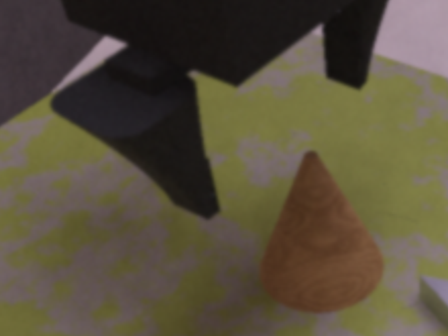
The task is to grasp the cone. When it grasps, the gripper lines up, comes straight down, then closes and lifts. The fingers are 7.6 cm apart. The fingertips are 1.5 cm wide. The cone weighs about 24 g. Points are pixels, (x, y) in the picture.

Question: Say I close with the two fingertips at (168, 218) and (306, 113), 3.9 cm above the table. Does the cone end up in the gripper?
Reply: No.
